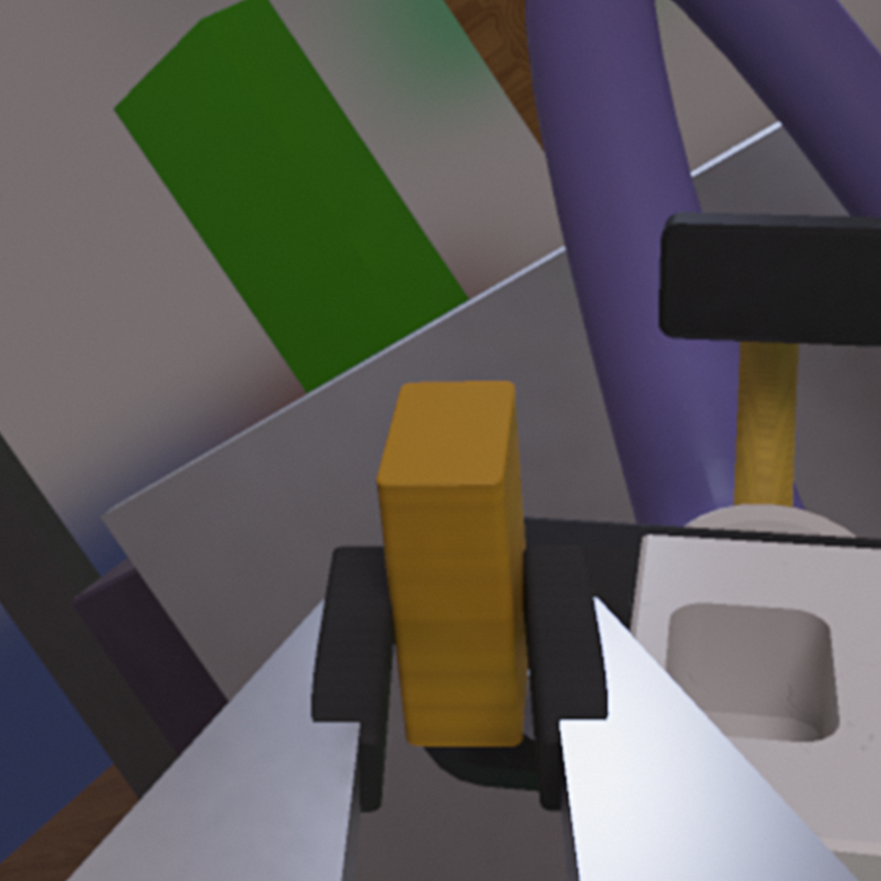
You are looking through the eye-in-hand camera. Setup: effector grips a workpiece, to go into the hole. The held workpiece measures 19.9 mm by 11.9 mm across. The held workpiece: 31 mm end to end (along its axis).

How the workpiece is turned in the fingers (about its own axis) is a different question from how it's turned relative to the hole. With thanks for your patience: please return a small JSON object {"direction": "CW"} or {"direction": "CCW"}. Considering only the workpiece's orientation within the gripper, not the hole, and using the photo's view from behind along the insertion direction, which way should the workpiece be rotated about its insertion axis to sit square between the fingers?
{"direction": "CCW"}
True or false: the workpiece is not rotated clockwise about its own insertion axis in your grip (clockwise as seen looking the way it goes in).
False
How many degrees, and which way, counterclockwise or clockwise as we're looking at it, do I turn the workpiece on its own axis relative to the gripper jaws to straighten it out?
5 degrees counterclockwise
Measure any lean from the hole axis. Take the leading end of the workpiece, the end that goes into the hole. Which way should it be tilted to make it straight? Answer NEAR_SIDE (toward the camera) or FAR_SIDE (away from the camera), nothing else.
NEAR_SIDE
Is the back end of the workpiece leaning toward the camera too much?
Yes
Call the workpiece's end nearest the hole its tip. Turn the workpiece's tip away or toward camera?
toward
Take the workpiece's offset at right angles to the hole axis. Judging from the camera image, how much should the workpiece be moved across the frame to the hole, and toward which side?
30.1 mm toward the right
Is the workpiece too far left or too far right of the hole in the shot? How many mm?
Left, 30.1 mm
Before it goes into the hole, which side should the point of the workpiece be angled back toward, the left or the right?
It should be angled back toward the left.
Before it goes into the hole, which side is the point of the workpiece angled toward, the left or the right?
It's angled toward the right.
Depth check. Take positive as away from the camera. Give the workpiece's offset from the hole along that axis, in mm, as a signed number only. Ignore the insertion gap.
-9.1
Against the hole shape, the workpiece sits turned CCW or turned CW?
CCW
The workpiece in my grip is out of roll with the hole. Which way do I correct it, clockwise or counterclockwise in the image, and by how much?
Clockwise, by 4°.
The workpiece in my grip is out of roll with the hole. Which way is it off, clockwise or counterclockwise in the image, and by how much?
Counterclockwise, by 4°.
